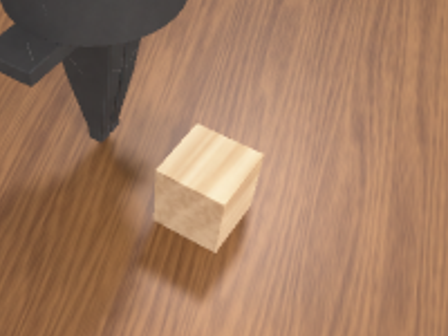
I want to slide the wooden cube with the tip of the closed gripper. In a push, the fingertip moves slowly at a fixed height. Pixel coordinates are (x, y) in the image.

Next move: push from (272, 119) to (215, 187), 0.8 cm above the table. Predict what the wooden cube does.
It slides along with almost no turn.
